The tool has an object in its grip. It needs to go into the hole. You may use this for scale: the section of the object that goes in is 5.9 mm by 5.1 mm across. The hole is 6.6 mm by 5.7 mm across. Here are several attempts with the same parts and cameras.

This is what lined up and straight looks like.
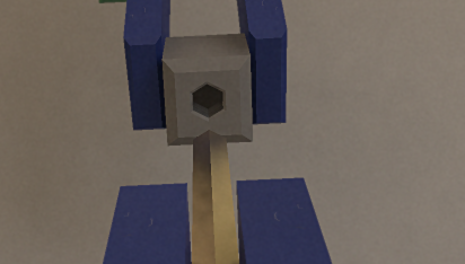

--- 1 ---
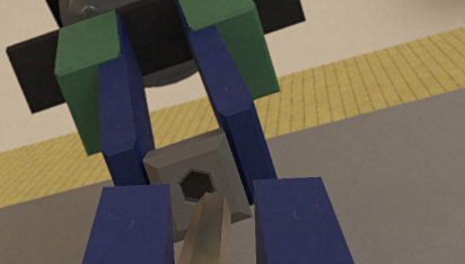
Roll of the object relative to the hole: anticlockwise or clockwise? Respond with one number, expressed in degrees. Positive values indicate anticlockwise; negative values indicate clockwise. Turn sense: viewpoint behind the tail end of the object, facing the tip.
2

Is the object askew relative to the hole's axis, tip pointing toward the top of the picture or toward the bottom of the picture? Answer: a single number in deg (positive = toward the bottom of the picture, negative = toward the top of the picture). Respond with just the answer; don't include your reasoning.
-1

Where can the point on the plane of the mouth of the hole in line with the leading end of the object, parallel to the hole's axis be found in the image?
(209, 190)
